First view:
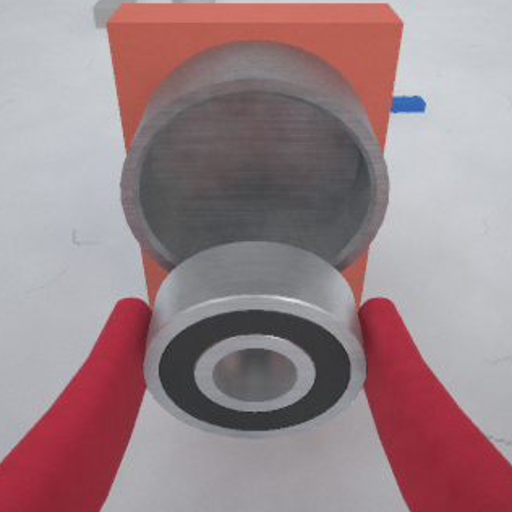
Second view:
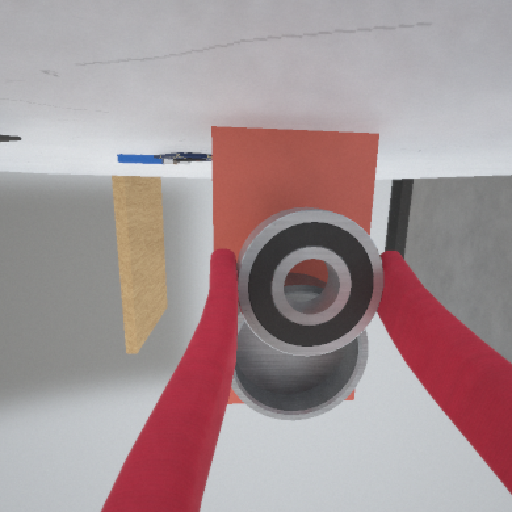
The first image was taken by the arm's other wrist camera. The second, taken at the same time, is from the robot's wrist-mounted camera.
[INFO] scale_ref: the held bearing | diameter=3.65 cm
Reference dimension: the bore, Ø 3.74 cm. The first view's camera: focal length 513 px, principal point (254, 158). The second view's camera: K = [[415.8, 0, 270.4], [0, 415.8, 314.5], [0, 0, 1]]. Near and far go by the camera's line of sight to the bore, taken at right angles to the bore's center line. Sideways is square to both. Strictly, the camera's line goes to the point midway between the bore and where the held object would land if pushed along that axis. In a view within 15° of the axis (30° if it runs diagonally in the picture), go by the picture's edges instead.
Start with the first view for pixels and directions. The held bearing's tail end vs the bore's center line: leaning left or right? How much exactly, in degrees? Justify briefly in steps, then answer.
Leading end at (254, 318)
10 mm back along its center line: (254, 366)
If it were straight, that would be at (254, 366)
The difference has a component of 0.0 px right
At about 6.07 px/mm, that's 0.0 / 6.07 = 0.0 mm
Its tail end leans asin(0.0 / 10) = 0° that way
Answer: 0 degrees
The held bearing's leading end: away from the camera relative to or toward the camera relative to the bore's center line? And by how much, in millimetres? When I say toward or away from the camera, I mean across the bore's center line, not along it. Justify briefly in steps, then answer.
The first view: leading end at (254, 318), bore at (254, 202)
The second view: leading end at (302, 276), bore at (297, 356)
Let g be the gap along the axis, d the offset away from the first view's camera, and s the offset to the right in the first view
s ≈ 0.0 mm
In the first view it looks 20.9 mm out along the axis: 0.6 g + 0.8 d = 20.9
In the second view it looks -18.9 mm out along the axis: 0.43 g - 0.83 d - 0.37 s = -18.9
Solving: g = 2.6 mm, d = 24.1 mm
Answer: 24.1 mm away
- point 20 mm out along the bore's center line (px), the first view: (254, 296)
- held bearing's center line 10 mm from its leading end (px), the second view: (310, 285)
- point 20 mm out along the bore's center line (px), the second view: (311, 387)
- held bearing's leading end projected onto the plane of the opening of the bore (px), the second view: (301, 274)
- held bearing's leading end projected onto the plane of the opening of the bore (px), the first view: (254, 307)
